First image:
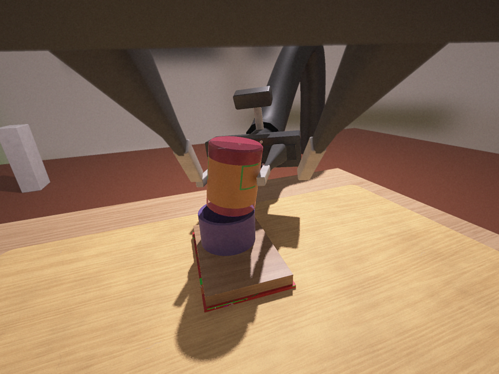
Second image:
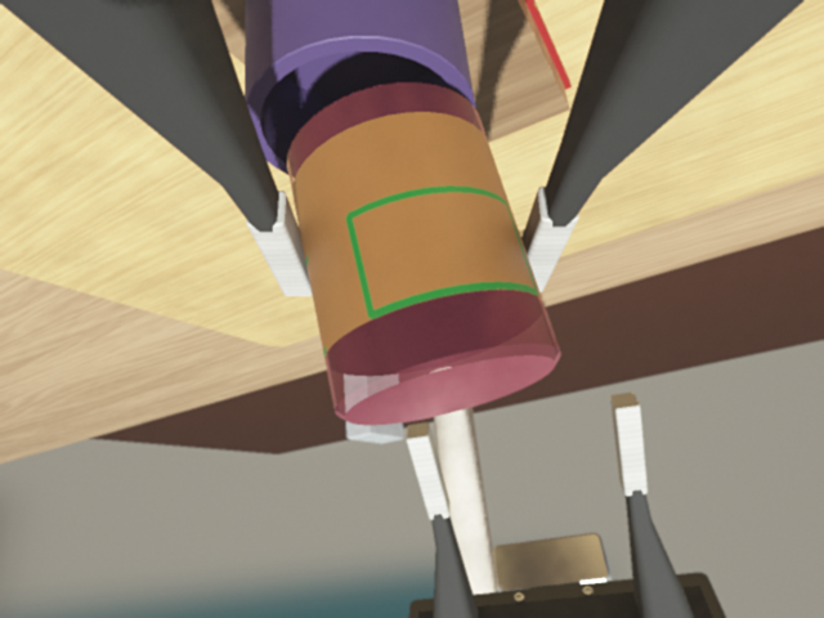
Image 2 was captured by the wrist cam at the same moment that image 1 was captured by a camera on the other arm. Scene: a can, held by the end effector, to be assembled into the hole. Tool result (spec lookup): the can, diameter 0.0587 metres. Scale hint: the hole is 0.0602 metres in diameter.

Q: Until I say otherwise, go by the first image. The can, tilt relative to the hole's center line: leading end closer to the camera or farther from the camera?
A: farther

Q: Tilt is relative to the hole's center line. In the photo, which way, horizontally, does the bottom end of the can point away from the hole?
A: Left

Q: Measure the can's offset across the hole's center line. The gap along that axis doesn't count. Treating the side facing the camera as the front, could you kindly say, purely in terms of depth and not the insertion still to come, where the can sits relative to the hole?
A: In front of it
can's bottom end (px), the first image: [230, 204]
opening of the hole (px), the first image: [226, 210]
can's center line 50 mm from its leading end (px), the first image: [234, 165]
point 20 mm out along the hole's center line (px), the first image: [225, 195]
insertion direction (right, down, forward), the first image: [0.03, 0.92, 0.38]
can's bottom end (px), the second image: [384, 149]
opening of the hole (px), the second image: [362, 127]
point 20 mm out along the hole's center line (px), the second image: [366, 183]
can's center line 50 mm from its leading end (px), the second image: [425, 301]
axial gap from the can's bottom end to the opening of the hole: 9 mm
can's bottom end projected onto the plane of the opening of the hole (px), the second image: [382, 126]
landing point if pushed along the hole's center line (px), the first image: [231, 210]
